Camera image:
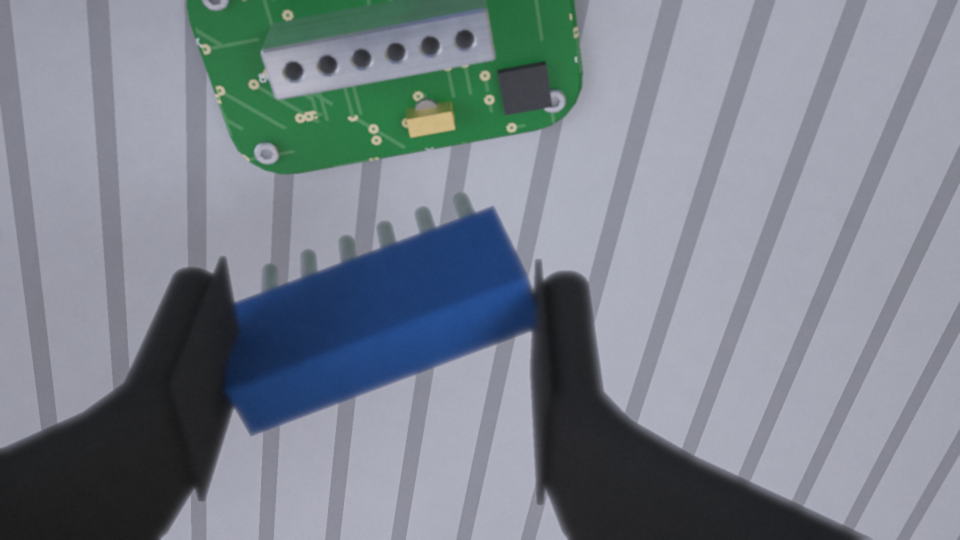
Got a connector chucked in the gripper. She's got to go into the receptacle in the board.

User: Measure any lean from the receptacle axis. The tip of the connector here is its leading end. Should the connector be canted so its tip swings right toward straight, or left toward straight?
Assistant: Right
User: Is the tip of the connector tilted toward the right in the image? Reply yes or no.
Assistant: no
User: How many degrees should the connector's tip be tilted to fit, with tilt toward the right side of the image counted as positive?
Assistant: 7°
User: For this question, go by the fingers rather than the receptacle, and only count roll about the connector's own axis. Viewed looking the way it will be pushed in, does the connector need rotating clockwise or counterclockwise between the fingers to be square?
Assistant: clockwise
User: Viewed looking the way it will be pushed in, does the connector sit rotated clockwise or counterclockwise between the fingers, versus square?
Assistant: counterclockwise
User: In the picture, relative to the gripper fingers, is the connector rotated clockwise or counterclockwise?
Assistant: It's rotated counterclockwise.
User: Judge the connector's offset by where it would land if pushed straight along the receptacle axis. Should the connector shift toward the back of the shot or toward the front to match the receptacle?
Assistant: Toward the front
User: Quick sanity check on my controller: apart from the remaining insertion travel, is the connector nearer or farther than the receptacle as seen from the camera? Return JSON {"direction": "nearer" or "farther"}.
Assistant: {"direction": "farther"}
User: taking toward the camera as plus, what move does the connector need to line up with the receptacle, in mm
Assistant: +12 mm
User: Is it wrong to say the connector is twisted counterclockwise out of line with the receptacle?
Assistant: No
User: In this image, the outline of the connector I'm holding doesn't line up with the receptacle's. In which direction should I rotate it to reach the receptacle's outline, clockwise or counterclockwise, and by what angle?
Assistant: Clockwise, 7°.
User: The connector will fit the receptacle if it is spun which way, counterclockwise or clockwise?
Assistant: clockwise
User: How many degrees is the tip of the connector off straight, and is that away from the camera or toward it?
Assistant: 7°, away from the camera
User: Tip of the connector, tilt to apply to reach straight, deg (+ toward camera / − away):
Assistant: 7°
